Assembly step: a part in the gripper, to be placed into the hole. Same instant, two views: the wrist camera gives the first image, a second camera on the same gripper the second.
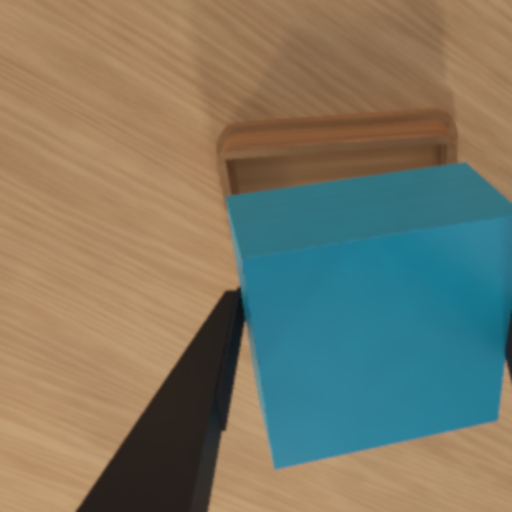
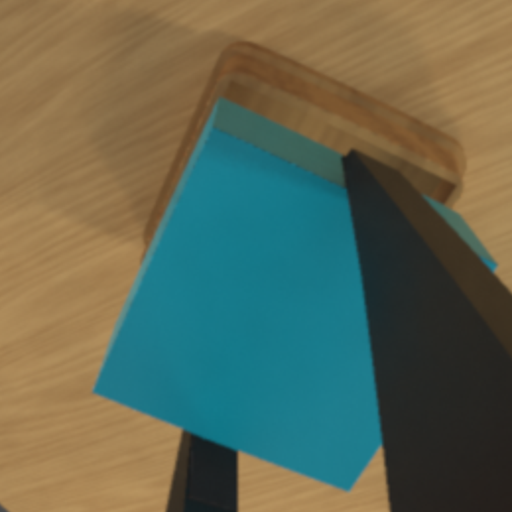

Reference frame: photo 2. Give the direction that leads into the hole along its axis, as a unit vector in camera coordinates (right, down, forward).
[0.11, -0.62, 0.78]
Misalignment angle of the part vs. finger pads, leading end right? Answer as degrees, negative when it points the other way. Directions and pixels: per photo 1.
-14
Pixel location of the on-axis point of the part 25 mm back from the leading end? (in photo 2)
[288, 321]
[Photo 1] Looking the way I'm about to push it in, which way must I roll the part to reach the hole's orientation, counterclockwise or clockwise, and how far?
Counterclockwise, 2°.
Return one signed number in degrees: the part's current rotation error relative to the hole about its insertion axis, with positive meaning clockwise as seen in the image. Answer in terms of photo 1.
2
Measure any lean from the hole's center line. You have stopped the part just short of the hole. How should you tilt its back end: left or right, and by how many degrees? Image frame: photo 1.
Left, 14°
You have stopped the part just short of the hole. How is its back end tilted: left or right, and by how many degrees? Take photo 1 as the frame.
Right, 14°
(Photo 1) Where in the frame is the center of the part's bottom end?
[354, 284]
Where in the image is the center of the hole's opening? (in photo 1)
[343, 250]
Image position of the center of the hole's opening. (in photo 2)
[294, 227]
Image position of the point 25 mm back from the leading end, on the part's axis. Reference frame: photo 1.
[383, 340]
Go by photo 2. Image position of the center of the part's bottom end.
[283, 269]
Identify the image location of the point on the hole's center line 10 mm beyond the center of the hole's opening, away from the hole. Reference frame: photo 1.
[343, 268]
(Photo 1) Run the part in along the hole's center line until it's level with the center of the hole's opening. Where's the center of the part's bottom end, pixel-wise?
[353, 242]
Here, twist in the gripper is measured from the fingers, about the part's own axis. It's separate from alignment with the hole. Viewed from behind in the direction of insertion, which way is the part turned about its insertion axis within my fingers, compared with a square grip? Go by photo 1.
Anticlockwise
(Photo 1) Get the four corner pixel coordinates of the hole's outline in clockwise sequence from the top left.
[225, 159], [446, 144], [443, 327], [257, 338]
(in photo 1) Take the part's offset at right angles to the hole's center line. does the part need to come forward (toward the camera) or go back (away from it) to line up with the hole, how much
back, 2 mm
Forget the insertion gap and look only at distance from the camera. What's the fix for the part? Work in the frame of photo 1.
Move it away from the camera.
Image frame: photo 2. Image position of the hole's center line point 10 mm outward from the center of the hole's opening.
[291, 250]
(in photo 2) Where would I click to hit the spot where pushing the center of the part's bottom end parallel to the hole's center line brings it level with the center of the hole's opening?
[291, 214]
